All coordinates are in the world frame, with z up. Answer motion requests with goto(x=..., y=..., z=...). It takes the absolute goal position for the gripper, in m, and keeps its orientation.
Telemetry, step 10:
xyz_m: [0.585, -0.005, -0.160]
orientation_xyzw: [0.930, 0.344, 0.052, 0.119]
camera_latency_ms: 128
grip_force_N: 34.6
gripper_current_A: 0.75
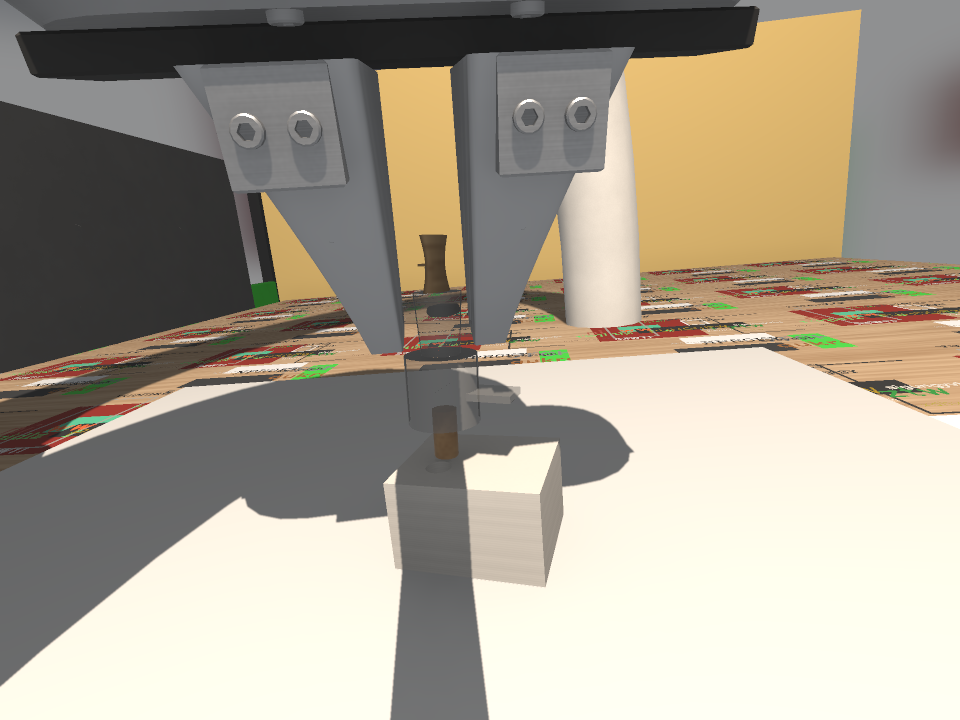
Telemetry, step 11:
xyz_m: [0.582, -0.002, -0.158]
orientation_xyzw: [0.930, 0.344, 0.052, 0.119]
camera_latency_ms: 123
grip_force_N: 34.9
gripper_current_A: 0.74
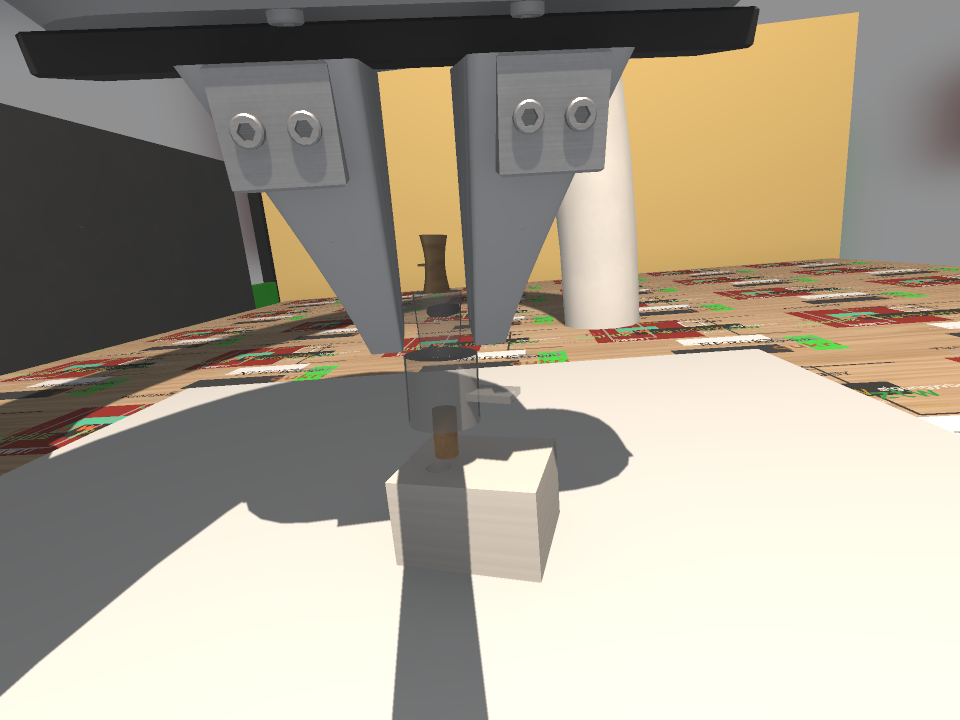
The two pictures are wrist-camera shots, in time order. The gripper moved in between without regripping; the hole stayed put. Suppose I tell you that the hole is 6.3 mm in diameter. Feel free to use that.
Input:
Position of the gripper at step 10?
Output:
[0.585, -0.005, -0.160]

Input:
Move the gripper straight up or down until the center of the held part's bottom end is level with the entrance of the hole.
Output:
goto(x=0.582, y=-0.002, z=-0.161)

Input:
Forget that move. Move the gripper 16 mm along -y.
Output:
goto(x=0.582, y=-0.018, z=-0.158)

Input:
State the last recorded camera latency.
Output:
123 ms
